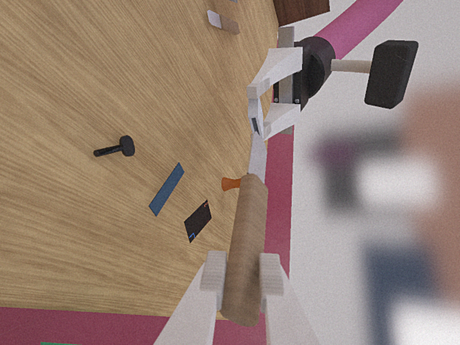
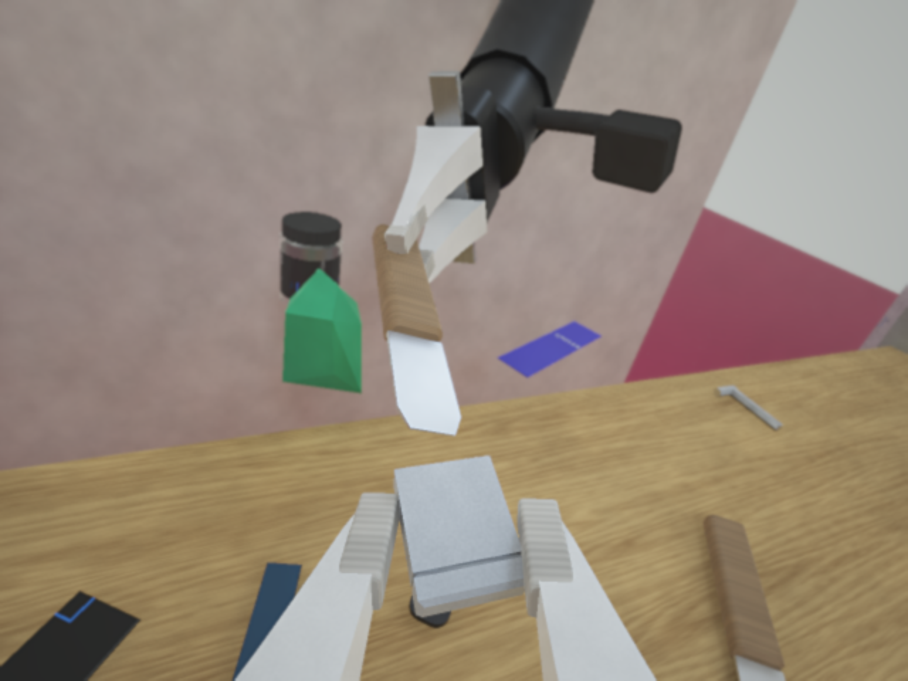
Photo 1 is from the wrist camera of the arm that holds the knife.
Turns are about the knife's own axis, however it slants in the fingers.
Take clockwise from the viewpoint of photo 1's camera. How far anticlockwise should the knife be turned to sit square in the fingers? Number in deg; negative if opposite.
-32
